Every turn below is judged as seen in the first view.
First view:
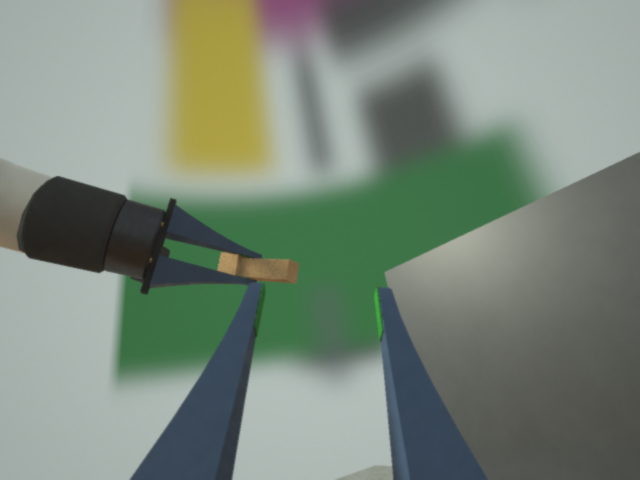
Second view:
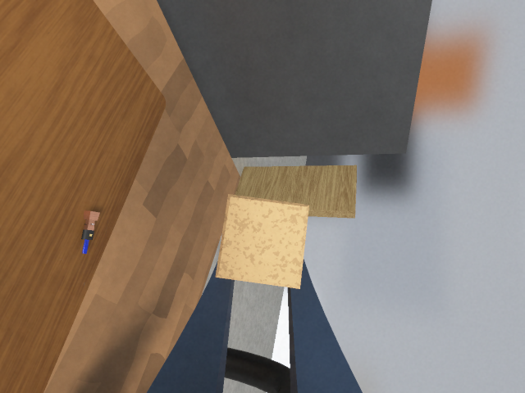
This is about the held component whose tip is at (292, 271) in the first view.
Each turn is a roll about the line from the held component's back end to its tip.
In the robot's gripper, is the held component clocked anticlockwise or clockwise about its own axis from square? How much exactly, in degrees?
6 degrees anticlockwise
